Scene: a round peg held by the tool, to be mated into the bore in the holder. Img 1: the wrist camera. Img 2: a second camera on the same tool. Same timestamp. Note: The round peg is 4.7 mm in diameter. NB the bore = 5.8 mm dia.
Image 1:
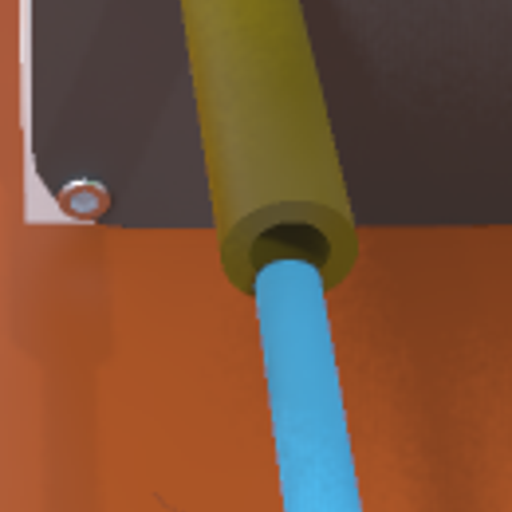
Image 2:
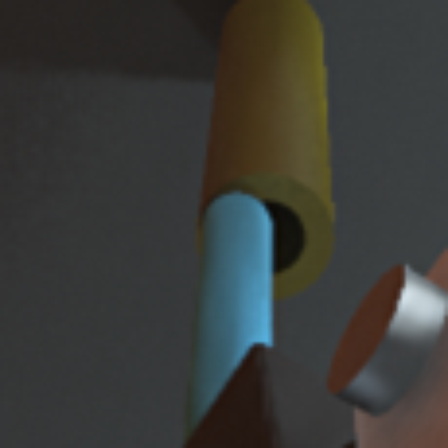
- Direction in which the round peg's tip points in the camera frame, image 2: [-0.01, -0.30, 0.95]
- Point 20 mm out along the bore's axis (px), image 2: (260, 361)
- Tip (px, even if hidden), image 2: (236, 222)
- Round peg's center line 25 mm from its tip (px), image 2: (229, 372)

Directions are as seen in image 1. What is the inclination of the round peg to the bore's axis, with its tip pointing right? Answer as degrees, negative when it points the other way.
+1
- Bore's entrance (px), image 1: (289, 252)
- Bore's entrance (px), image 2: (265, 237)
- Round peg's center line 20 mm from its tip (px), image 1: (321, 499)
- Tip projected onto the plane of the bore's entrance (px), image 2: (236, 221)

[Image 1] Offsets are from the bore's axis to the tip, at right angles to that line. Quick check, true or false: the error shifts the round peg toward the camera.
False

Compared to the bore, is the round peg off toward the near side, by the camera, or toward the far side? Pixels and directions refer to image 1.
Toward the far side, 2.3 mm.
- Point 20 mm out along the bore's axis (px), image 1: (333, 470)
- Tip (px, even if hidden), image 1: (286, 279)
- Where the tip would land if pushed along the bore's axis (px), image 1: (286, 277)
